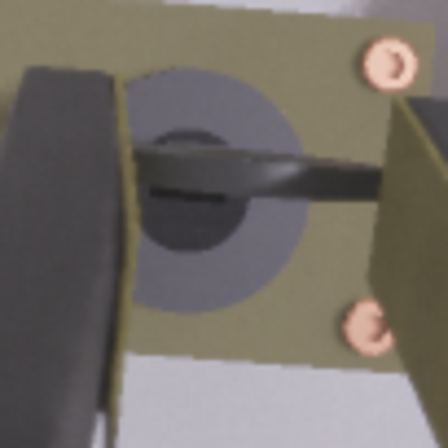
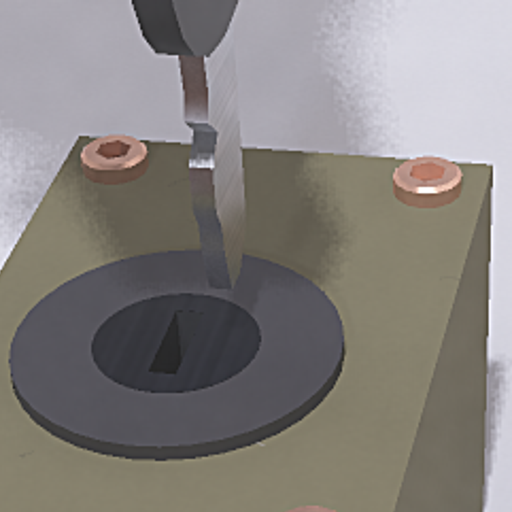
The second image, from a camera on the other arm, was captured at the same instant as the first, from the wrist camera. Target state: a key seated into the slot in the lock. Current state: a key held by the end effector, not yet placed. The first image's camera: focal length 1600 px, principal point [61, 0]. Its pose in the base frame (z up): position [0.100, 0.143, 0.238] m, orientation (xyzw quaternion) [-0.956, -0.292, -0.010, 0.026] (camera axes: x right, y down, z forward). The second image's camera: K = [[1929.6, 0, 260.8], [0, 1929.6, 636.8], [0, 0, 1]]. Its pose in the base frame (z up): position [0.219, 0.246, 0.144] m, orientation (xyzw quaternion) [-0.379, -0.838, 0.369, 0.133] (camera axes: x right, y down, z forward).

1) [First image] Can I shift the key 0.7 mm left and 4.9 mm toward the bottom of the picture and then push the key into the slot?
Yes. It's already straight, so go ahead.
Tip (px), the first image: [201, 152]
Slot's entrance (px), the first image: [188, 190]
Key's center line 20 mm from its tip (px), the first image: [223, 162]
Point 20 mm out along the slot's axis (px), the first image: [210, 205]
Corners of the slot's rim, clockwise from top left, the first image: [150, 177], [228, 183], [226, 204], [149, 198]
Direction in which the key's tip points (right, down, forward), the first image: [-0.02, 0.05, 1.00]
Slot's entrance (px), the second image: [176, 342]
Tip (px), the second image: [224, 280]
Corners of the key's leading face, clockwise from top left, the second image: [217, 270], [239, 272], [232, 289], [209, 287]
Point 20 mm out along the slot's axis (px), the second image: [153, 133]
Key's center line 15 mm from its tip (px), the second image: [211, 116]
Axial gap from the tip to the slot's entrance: 7.0 mm
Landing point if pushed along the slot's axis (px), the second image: [230, 349]
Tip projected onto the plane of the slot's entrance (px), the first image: [194, 149]
